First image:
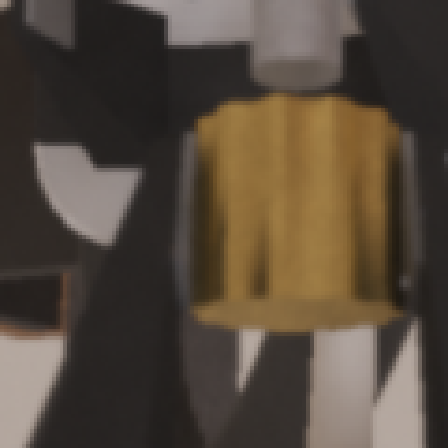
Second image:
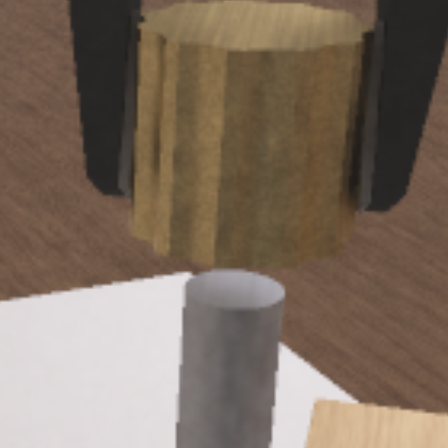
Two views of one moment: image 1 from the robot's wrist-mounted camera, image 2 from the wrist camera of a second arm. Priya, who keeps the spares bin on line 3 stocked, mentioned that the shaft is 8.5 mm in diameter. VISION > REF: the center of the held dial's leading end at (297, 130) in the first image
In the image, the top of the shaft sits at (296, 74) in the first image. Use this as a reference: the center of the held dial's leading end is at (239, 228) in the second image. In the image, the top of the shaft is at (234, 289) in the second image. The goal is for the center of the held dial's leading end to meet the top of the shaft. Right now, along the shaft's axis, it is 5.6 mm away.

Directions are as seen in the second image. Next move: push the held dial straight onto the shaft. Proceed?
Yes. It's lined up and straight, so slide it straight on.
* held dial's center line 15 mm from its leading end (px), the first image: (297, 291)
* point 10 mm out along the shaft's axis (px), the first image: (296, 177)
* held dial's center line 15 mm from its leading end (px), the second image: (251, 50)
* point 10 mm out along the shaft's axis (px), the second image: (242, 177)
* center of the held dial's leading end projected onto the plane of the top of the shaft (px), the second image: (234, 289)
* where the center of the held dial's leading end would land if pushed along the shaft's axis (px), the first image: (297, 74)
